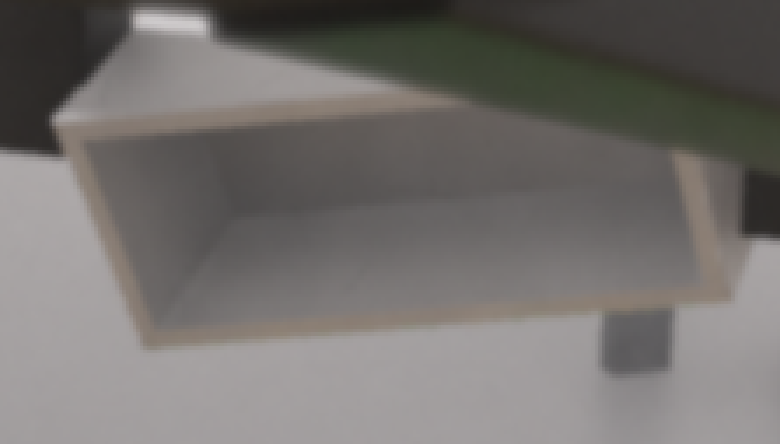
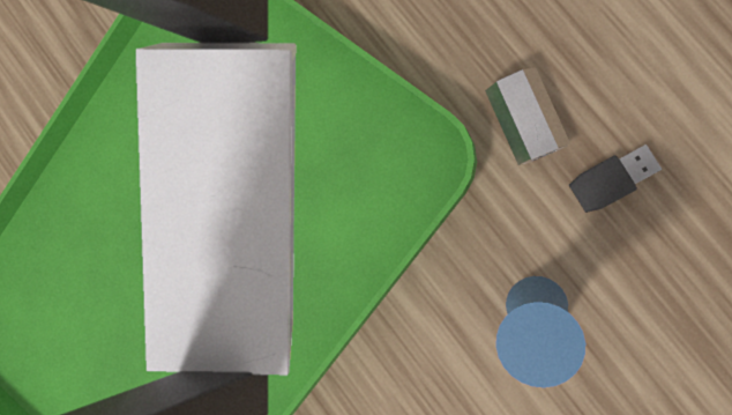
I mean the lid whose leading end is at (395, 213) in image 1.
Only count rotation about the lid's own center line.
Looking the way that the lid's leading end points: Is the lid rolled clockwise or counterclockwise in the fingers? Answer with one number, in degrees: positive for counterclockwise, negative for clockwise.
-13.4
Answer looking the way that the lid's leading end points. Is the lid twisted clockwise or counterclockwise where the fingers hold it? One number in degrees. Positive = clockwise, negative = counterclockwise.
13.4
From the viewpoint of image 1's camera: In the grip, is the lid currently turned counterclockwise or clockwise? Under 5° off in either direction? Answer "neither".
counterclockwise
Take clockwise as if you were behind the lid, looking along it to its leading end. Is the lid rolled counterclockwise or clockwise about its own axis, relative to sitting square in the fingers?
clockwise
